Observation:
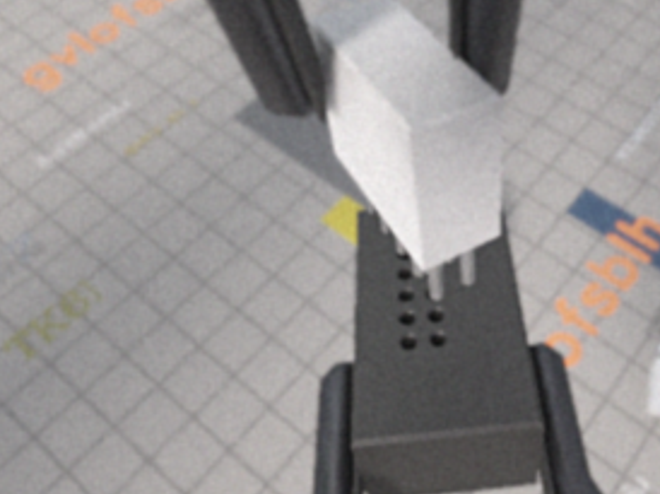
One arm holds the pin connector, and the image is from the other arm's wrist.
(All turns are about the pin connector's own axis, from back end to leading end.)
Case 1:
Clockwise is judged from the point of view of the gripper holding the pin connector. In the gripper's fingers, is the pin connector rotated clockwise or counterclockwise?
counterclockwise

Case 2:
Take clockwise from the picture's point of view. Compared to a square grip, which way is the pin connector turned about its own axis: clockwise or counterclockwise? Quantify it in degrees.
26 degrees counterclockwise

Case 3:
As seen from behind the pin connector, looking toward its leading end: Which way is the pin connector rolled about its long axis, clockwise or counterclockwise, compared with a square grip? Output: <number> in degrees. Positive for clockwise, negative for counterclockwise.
-26

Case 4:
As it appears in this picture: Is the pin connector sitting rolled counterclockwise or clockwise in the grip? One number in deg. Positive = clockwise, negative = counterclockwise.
-26
